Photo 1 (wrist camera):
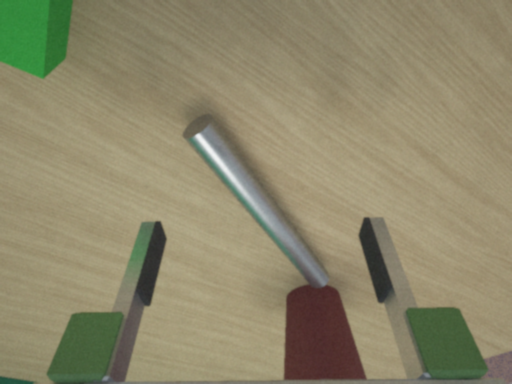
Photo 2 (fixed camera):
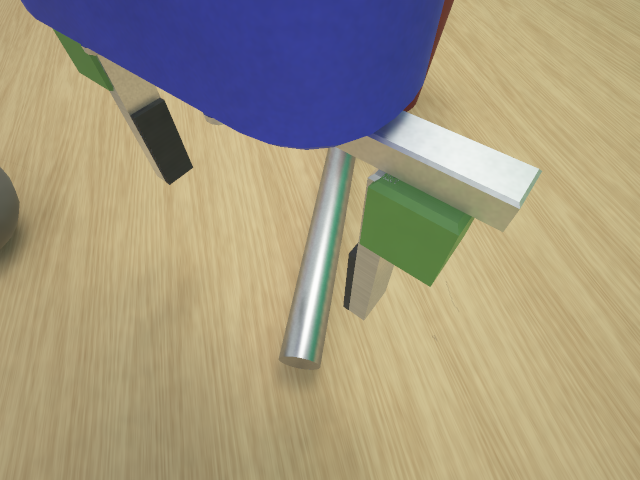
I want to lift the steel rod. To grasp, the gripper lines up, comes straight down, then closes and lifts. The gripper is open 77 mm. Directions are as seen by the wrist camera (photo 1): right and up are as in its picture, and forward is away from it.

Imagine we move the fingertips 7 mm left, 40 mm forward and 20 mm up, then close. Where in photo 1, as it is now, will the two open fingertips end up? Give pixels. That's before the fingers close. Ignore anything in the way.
(172, 181) and (321, 178)

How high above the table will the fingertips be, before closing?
12 mm

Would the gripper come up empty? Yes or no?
Yes

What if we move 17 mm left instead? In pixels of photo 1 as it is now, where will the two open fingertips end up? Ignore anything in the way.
(121, 229) and (317, 225)

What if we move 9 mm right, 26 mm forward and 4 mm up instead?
(198, 215) and (361, 212)

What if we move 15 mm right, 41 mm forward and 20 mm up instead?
(214, 182) and (362, 179)

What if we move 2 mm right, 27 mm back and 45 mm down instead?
(145, 383) and (395, 380)
